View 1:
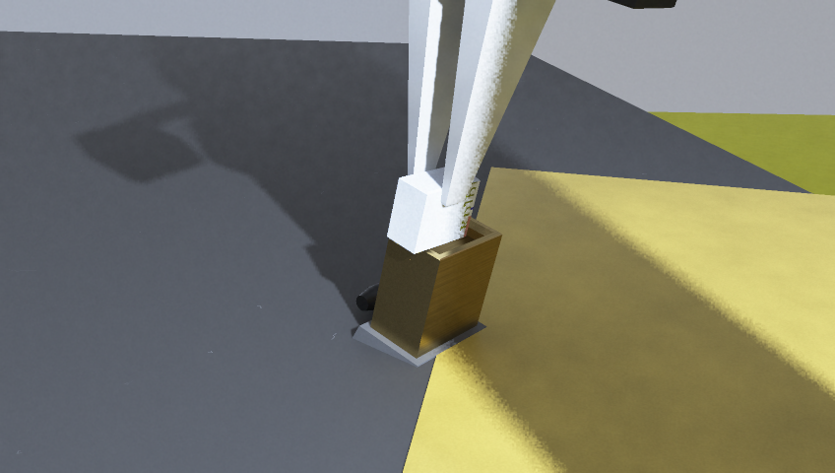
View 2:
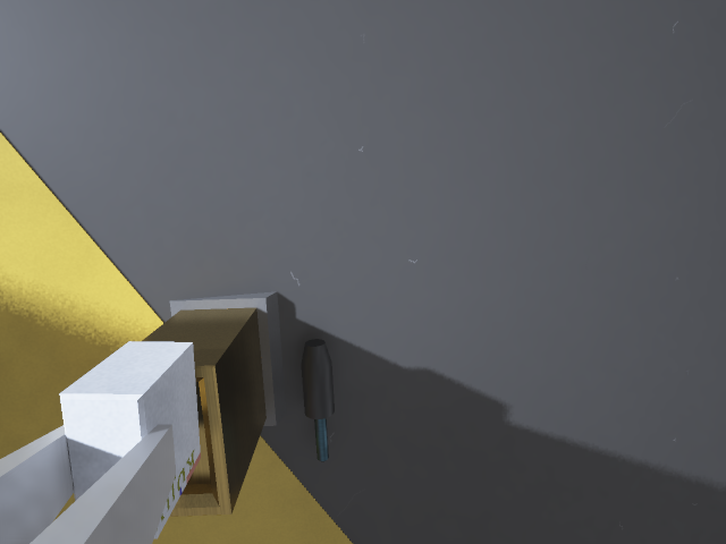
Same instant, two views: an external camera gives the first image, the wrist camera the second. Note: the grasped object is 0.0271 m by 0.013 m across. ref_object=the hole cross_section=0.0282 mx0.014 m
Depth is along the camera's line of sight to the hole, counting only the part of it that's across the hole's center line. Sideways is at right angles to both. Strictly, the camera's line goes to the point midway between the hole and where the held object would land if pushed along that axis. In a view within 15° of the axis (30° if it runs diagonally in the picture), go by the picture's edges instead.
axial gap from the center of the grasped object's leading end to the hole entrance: 0 mm
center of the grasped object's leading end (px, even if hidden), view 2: (167, 400)
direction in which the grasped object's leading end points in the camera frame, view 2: [-0.02, -0.22, 0.97]
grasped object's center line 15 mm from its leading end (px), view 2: (133, 442)

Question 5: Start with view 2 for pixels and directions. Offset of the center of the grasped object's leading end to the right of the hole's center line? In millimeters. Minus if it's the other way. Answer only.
-6

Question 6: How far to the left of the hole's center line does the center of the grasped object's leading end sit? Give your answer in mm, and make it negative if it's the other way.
6
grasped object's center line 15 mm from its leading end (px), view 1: (435, 199)
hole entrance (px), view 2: (170, 446)
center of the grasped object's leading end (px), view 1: (426, 238)
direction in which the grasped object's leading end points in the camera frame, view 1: [-0.20, 0.87, 0.46]
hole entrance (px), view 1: (448, 231)

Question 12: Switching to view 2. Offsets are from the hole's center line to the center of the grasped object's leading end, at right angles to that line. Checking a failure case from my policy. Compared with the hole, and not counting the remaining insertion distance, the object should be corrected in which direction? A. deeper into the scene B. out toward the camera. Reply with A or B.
A

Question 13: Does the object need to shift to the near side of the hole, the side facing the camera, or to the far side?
far
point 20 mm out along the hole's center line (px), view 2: (124, 515)
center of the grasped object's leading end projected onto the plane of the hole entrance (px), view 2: (167, 399)
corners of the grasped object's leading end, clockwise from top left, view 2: (134, 343), (191, 343), (198, 453), (145, 453)
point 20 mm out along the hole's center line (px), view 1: (460, 181)

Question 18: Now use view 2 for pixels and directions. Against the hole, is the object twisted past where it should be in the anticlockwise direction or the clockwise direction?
clockwise
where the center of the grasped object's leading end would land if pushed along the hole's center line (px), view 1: (426, 238)
